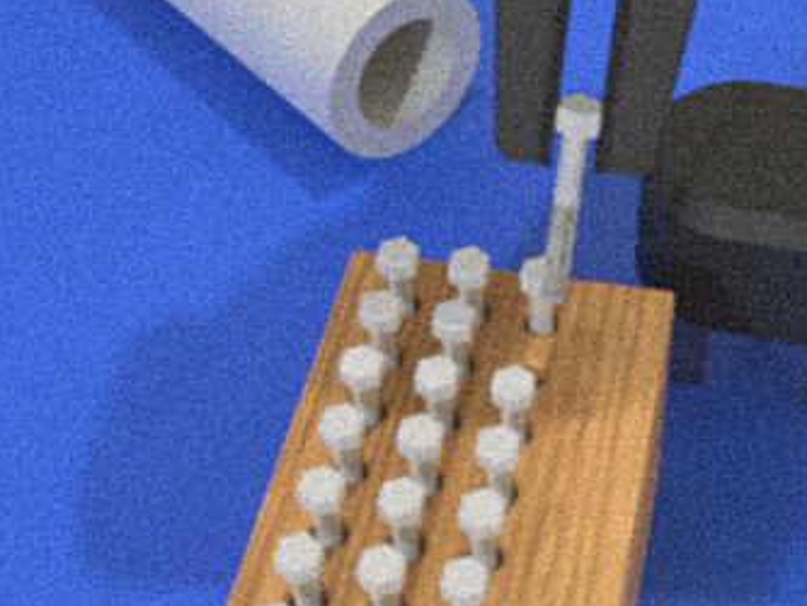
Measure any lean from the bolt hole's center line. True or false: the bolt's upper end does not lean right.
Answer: false
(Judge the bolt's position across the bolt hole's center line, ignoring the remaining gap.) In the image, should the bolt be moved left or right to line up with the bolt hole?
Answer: Left
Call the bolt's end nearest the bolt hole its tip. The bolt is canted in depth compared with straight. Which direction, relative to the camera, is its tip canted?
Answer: Toward the camera
